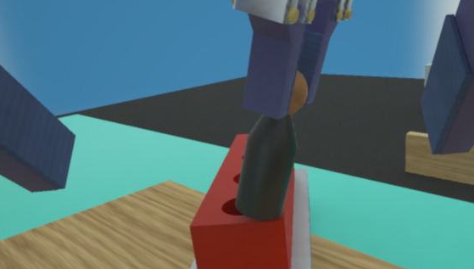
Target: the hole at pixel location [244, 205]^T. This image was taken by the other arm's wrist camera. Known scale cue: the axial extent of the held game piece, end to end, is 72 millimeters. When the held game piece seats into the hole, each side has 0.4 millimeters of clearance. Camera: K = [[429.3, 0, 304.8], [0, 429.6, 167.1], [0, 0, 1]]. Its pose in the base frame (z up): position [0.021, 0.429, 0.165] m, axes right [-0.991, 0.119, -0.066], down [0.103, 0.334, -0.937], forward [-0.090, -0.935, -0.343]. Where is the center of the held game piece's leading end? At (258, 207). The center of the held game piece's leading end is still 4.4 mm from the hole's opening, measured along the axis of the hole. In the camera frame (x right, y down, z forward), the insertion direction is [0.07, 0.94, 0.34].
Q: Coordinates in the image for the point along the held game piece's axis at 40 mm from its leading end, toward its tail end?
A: (274, 134)

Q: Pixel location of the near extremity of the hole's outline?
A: (245, 215)

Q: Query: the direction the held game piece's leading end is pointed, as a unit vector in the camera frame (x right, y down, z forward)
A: [-0.22, 0.88, 0.42]

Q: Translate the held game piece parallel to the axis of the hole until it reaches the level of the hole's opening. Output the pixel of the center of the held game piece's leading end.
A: (259, 215)

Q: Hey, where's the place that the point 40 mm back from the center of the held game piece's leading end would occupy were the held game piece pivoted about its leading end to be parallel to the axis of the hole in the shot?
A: (249, 129)

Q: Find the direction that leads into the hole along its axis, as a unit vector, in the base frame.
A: [0.00, 0.00, -1.00]

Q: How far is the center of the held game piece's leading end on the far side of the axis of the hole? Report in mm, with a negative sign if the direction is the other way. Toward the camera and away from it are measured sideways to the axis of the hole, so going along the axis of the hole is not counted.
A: -14.5

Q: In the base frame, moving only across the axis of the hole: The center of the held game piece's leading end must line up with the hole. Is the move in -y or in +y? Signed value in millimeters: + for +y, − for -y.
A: -14.2

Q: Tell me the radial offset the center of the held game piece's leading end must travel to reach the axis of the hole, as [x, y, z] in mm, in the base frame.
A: [7.6, -14.2, 0.0]

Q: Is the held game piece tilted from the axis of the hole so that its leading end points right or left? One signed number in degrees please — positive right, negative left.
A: -16

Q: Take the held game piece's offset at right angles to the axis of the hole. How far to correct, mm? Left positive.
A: 6.9 mm

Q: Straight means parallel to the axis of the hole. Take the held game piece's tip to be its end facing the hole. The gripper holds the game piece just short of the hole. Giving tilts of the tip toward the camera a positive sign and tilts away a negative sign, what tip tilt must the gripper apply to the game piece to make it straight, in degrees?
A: +8°
